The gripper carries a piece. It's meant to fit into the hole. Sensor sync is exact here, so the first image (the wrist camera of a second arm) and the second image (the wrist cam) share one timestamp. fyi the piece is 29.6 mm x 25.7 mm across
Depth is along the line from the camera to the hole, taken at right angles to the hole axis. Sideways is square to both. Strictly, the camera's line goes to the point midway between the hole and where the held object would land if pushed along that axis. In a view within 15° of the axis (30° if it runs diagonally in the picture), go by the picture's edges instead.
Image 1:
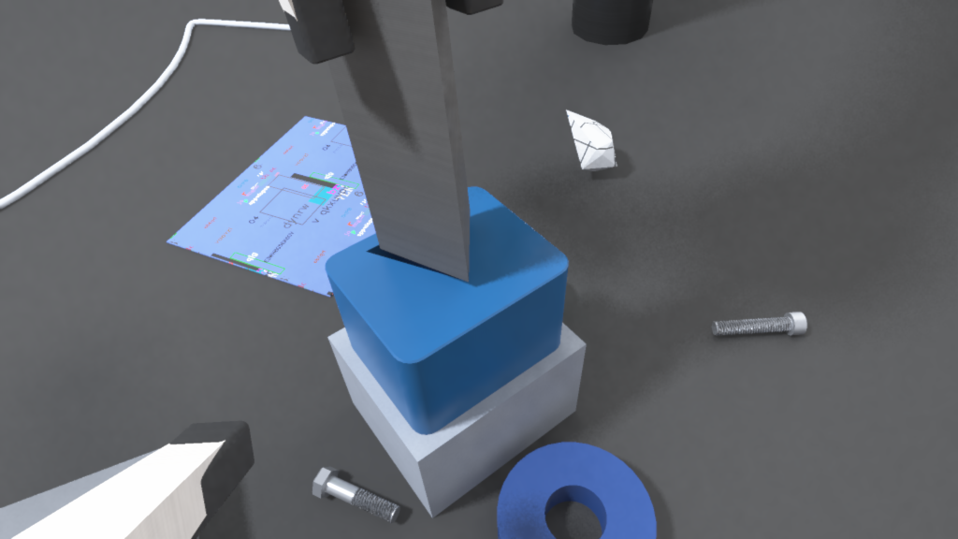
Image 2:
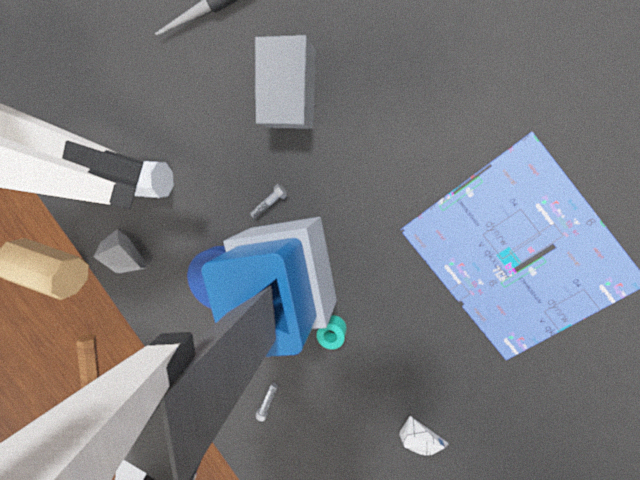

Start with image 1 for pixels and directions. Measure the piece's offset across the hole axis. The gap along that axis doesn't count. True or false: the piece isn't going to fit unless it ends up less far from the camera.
False
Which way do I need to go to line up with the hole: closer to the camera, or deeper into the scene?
Deeper into the scene.
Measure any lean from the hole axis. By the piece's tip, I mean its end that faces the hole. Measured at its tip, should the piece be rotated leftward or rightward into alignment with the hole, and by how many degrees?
Leftward, 2°
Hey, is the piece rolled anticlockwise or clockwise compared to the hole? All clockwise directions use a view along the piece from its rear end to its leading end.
clockwise
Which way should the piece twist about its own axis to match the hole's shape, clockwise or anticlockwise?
anticlockwise
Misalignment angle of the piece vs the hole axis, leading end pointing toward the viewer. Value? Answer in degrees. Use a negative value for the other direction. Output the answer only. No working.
1
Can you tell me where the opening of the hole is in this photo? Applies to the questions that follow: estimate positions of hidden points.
(429,244)
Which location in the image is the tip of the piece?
(439,247)
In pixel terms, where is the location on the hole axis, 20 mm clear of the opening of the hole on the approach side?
(421,190)
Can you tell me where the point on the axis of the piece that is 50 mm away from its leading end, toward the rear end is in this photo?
(411,87)
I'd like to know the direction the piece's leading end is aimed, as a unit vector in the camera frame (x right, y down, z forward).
[0.08, 0.68, 0.73]
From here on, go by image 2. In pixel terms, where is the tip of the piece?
(258,312)
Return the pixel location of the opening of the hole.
(266,308)
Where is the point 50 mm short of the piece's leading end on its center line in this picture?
(210,366)
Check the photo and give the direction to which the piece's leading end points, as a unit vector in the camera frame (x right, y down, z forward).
[0.18, -0.20, 0.96]
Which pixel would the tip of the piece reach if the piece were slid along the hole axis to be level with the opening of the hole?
(259,310)
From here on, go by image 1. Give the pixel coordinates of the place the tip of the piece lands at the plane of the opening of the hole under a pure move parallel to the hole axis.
(440,251)
